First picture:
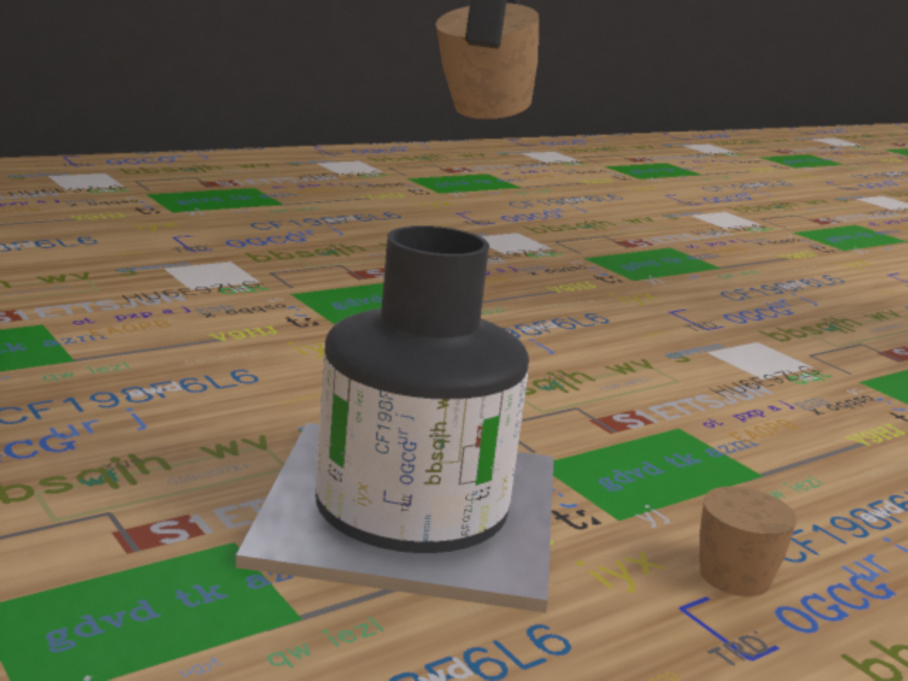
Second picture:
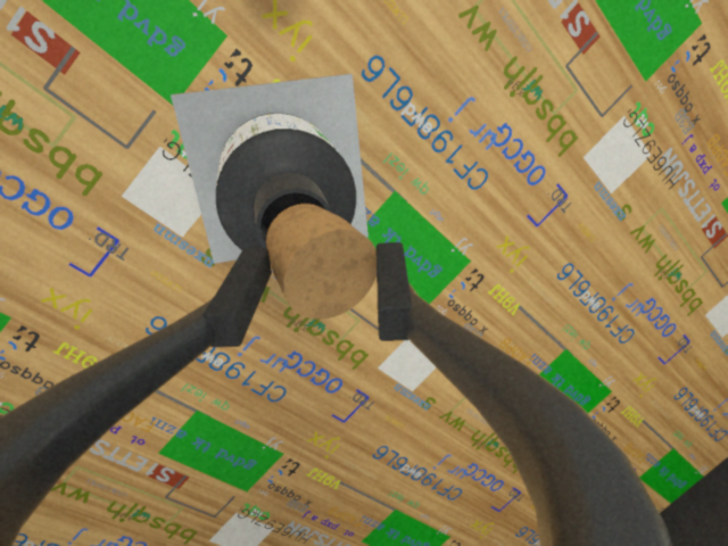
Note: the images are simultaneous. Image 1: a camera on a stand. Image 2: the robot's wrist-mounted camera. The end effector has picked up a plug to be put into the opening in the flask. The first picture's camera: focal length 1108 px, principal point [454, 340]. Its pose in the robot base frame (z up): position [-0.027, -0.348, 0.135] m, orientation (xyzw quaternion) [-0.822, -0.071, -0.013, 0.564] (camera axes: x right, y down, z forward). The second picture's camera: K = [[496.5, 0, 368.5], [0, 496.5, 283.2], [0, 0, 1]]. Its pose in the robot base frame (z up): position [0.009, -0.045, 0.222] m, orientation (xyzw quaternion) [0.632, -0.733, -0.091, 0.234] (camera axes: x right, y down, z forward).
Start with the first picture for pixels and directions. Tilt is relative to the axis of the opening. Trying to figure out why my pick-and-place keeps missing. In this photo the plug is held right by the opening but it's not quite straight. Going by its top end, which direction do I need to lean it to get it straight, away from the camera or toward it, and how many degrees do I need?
Away from the camera, 13.2°
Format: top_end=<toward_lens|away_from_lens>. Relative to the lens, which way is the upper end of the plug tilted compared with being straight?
top_end=toward_lens
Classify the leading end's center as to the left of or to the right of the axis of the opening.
Right
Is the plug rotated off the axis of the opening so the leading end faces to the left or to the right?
Right
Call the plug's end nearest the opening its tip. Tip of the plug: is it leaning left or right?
Right.
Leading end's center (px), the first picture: [493, 103]
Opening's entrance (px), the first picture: [438, 240]
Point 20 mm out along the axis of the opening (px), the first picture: [445, 169]
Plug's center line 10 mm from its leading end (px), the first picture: [490, 67]
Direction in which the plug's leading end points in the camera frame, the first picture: [0.09, 0.83, 0.56]
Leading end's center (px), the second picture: [300, 236]
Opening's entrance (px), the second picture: [296, 226]
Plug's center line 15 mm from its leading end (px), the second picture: [321, 262]
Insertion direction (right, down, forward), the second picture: [-0.23, -0.43, 0.87]
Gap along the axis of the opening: 38.9 mm
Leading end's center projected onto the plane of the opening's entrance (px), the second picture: [288, 198]
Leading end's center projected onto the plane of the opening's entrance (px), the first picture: [477, 244]
